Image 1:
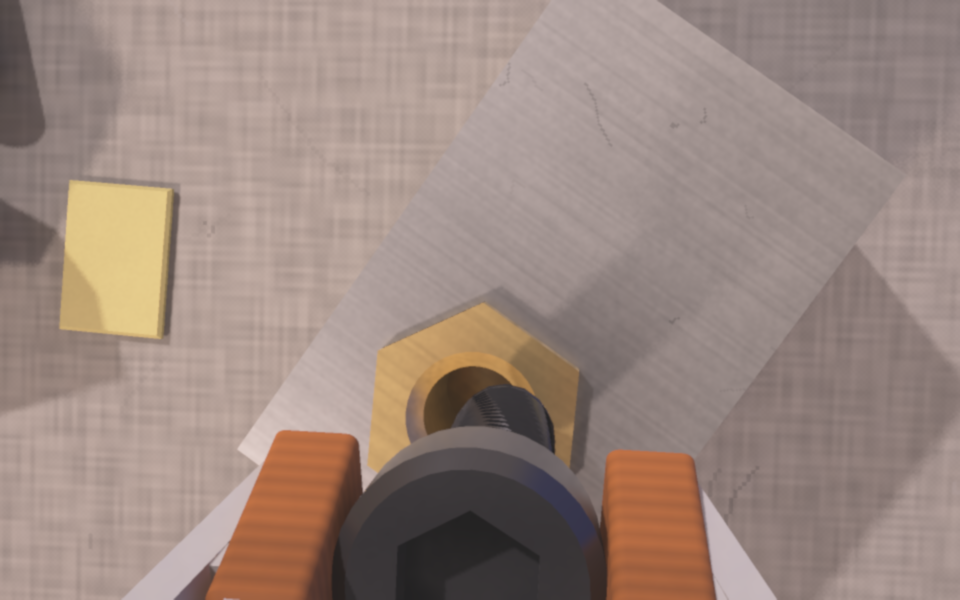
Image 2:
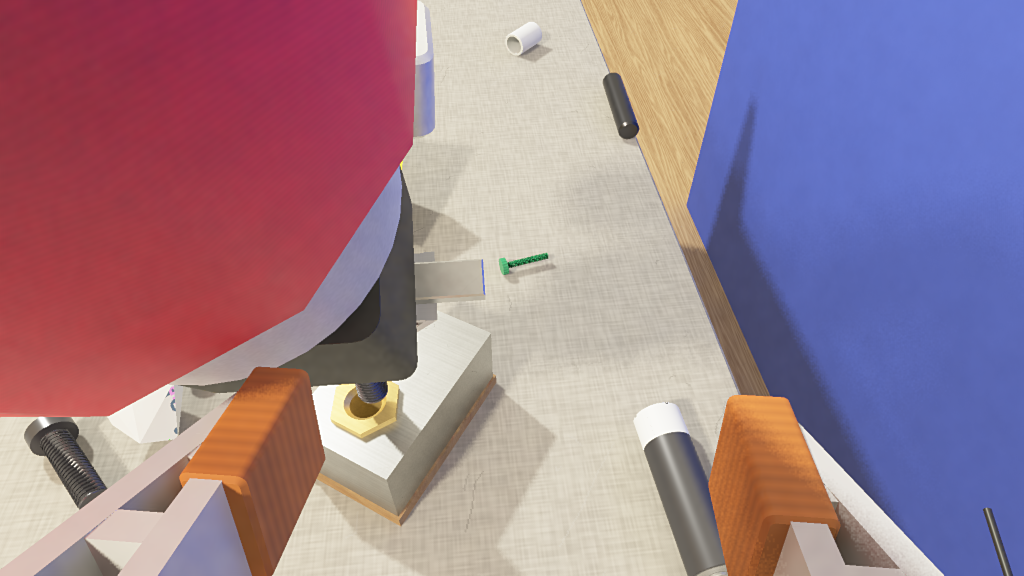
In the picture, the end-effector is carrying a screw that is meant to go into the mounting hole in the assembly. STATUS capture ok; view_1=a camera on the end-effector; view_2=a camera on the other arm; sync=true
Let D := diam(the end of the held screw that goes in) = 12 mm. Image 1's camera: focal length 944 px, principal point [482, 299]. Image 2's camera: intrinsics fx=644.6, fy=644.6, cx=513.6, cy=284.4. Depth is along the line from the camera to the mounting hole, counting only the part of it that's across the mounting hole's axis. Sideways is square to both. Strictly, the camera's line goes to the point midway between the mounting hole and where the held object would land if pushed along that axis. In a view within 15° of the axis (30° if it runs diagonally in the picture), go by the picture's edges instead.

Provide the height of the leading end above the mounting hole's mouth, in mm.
7.0
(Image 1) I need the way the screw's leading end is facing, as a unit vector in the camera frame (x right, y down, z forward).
[0.07, -0.07, 1.00]
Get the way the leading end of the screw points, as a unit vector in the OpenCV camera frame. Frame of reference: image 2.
[0.00, 0.66, 0.75]
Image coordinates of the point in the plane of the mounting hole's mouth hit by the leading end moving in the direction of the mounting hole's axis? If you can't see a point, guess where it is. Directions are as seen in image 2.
[376, 401]
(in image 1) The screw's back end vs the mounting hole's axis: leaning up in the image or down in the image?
Down
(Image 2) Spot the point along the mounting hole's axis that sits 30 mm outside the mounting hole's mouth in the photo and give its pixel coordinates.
[350, 356]
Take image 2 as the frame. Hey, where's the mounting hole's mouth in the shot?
[365, 401]
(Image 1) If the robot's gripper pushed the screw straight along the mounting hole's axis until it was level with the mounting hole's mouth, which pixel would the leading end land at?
[507, 423]
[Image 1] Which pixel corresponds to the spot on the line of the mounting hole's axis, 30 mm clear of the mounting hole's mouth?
[444, 471]
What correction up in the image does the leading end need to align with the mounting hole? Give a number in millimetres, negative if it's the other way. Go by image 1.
0.5
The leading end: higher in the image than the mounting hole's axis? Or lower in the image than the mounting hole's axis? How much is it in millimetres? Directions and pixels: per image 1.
0.5 mm lower
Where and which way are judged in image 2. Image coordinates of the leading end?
[373, 391]
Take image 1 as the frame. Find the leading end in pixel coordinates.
[504, 433]
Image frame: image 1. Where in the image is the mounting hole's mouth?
[472, 418]
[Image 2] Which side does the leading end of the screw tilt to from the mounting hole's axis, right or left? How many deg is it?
0°
